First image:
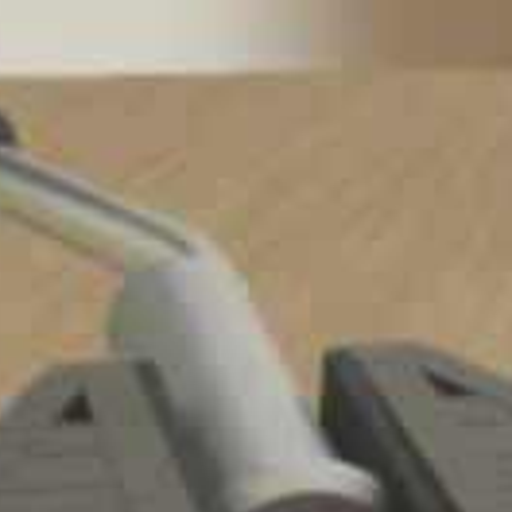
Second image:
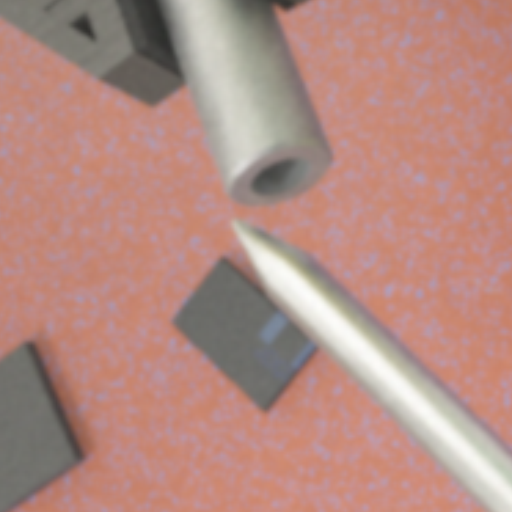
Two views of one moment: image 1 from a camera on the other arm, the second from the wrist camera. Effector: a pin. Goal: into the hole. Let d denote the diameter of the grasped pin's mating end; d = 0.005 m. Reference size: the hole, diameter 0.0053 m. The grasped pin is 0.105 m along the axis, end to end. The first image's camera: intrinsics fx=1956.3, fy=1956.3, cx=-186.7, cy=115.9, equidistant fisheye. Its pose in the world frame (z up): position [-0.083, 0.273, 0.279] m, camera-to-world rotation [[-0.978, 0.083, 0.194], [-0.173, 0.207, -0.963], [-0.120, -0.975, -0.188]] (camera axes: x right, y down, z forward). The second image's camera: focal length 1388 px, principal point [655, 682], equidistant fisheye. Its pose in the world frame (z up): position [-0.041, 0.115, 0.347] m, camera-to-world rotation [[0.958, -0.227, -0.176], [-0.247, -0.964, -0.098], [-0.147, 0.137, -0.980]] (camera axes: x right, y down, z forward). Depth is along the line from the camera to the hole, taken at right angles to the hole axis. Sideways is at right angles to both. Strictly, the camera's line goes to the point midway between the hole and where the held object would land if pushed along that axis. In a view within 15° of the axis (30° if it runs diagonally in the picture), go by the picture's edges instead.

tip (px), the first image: [247, 295]
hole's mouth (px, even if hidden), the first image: [176, 319]
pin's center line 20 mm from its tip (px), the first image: [94, 223]
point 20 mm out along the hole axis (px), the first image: [121, 204]
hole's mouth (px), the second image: [281, 176]
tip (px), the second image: [235, 221]
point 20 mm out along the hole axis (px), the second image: [360, 379]
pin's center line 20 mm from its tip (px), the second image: [389, 373]
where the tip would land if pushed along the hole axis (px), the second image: [229, 206]
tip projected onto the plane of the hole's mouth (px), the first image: [252, 306]

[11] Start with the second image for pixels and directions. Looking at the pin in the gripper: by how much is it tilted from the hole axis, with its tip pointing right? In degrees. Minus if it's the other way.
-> -21.4

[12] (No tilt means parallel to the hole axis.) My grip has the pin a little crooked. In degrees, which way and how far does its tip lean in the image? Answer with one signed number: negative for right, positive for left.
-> 21.4°

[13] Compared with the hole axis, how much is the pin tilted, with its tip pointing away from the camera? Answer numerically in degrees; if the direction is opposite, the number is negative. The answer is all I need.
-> 2.6

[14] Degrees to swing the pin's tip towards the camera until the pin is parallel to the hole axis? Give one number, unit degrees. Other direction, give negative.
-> 2.6

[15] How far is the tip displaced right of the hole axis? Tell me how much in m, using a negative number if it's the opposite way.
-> -0.0049

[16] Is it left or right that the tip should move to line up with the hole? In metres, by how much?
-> 0.0049 m right

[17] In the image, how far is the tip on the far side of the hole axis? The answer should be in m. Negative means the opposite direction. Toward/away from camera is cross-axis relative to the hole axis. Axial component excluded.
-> 0.0014

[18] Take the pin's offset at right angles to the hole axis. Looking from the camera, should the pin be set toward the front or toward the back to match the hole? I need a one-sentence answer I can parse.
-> It should be set toward the front.
